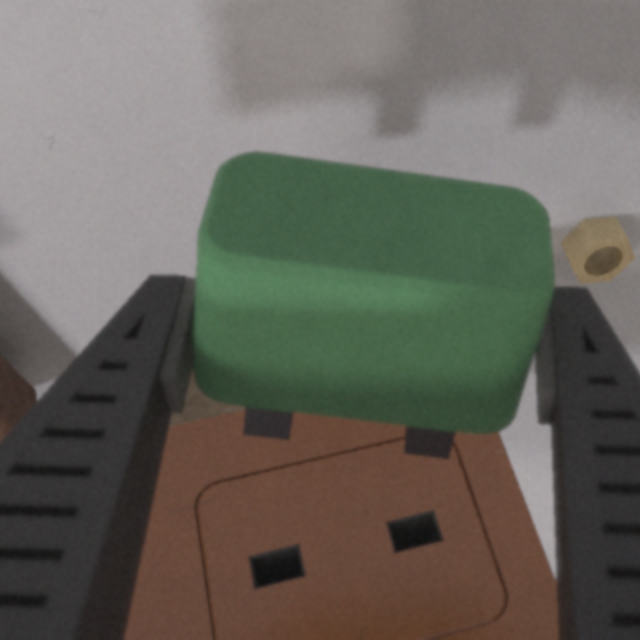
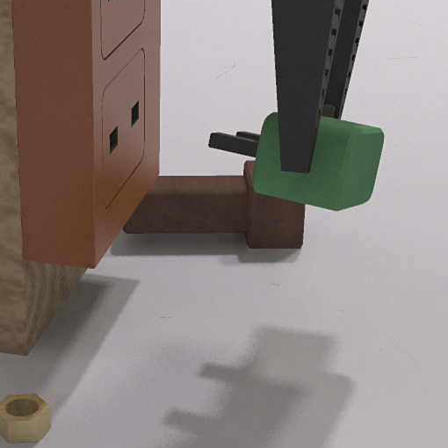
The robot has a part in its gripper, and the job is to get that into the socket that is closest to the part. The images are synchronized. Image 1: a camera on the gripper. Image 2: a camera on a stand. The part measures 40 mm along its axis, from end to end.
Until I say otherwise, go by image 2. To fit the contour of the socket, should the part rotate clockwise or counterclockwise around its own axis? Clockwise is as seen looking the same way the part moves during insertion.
counterclockwise

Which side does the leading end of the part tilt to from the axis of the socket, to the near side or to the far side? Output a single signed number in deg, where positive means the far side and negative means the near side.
8

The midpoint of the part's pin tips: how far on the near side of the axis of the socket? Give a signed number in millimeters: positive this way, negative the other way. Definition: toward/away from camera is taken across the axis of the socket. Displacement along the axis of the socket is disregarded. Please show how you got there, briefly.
Image 2: leading end at (225, 138), socket at (124, 126)
Image 1: leading end at (347, 438), socket at (346, 548)
Let g be the gap along the axis, d the offset away from image 2's camera, and s the offset downward in image 2
s ≈ 0.6 mm
In image 2 it looks 28.2 mm out along the axis: 0.97 g + 0.26 d = 28.2
In image 1 it looks 1.6 mm across the axis (right is positive): -0.97 d + 0.23 s = 1.6
Solving: g = 29.5 mm, d = -1.5 mm
Answer: 1.5

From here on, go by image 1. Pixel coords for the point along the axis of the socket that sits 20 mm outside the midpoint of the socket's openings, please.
(339, 478)

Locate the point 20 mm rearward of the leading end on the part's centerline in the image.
(364, 336)

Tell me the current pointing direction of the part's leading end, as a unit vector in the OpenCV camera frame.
[-0.16, 0.78, 0.61]

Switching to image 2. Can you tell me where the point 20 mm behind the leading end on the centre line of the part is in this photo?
(293, 153)

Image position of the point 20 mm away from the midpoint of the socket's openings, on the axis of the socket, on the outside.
(193, 133)

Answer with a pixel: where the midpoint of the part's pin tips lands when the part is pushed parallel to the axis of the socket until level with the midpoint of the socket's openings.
(123, 128)

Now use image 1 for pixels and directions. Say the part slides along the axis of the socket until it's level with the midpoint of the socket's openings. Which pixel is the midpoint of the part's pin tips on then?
(356, 546)

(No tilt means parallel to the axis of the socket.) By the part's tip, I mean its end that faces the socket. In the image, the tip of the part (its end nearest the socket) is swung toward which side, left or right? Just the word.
left

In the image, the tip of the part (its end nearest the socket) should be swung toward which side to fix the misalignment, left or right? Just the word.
right

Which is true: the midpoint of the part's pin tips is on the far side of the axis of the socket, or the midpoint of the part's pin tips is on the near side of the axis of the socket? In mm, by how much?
0.2 mm to the far side
